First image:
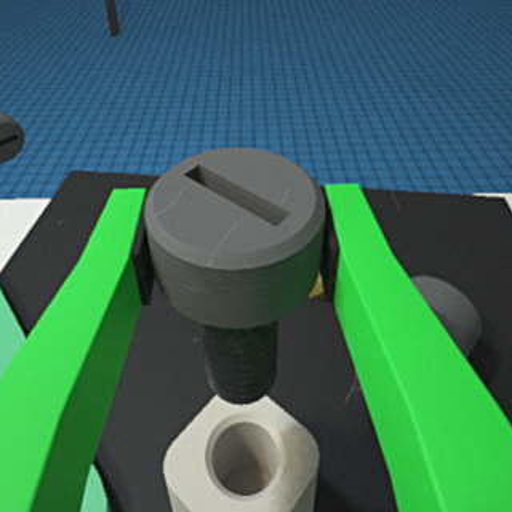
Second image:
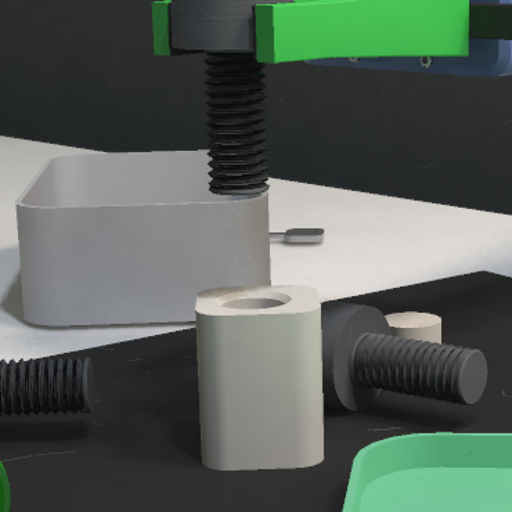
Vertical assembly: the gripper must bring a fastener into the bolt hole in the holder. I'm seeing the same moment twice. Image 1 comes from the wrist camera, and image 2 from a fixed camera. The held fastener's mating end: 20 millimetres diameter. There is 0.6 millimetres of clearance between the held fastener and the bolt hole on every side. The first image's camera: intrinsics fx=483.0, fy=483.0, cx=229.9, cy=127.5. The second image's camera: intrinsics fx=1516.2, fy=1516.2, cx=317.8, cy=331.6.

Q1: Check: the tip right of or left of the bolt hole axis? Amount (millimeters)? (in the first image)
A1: 0.0 mm

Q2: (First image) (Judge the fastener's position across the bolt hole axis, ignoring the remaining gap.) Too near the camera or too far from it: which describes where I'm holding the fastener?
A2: Too far from it.

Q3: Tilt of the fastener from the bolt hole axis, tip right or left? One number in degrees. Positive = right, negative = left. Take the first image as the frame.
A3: 0
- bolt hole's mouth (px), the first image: (245, 453)
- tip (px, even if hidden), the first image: (241, 371)
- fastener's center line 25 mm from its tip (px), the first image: (239, 313)
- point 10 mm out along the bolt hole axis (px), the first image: (244, 437)
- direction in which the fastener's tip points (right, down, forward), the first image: [0.04, 0.85, 0.53]
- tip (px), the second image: (239, 190)
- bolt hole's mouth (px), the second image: (252, 299)
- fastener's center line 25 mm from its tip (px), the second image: (236, 111)
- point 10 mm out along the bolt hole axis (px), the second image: (251, 270)
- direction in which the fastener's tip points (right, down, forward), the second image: [0.02, 0.97, 0.26]
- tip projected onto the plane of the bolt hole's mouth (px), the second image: (243, 302)
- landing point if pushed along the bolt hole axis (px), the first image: (244, 438)

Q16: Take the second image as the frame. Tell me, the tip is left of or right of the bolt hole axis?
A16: left

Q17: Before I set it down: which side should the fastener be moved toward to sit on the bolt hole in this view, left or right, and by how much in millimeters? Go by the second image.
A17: Right, 3.2 millimeters

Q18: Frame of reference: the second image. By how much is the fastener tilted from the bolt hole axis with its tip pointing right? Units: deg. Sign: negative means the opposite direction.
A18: 0
